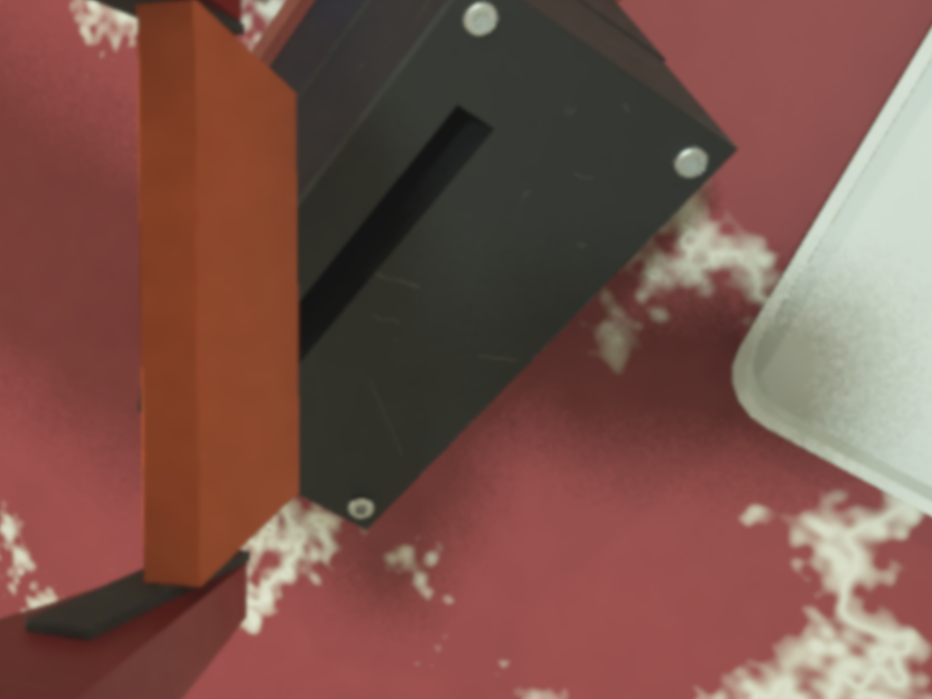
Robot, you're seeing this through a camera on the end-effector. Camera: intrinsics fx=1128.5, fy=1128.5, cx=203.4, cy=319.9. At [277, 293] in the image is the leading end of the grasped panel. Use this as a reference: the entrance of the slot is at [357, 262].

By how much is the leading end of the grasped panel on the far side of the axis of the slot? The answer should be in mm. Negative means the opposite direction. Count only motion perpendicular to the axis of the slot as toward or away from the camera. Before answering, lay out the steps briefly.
Leading end at [277, 293], slot at [357, 262]
Gap along the axis ≈ 18.0 mm
Pushed straight in, it lands at [277, 239]
Its miss has a component of 29.1 px toward the camera
Scale that way ≈ 5.13 px/mm
Offset = 29.1 / 5.13 = 5.7 mm
Answer: -5.7

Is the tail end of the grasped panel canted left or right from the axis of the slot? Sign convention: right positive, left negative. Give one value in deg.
-9

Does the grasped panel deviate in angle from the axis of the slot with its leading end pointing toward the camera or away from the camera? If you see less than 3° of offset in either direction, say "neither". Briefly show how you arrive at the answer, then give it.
Leading end at [277, 293]
50 mm back along its center line: [190, 294]
If it were straight, that would be at [279, 509]
The difference has a component of 179.6 px toward the camera
At about 6.94 px/mm, that's 179.6 / 6.94 = 25.9 mm
Its tail end leans asin(25.9 / 50) = 31° that way, so its leading end points away from the camera
Answer: Away

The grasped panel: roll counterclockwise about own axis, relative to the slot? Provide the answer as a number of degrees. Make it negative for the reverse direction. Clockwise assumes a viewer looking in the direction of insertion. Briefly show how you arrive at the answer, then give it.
Across its leading end, its midline runs from [275, 94] to [279, 491]
Matched to the slot, that would run from [399, 129] to [163, 447]
So it's rolled about 38° counterclockwise
Answer: 38

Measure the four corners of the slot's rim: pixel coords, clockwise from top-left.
[457, 104], [495, 128], [272, 395], [238, 377]

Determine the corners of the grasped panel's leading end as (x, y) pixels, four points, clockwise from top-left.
[255, 95], [296, 93], [299, 492], [259, 490]

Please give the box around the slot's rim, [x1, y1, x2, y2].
[238, 104, 495, 395]

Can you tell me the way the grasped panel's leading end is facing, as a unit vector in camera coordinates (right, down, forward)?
[0.26, -0.02, 0.96]

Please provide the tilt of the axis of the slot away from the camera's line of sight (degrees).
30

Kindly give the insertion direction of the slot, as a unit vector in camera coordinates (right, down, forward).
[0.05, -0.53, 0.84]

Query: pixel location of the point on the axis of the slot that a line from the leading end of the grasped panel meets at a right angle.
[364, 318]
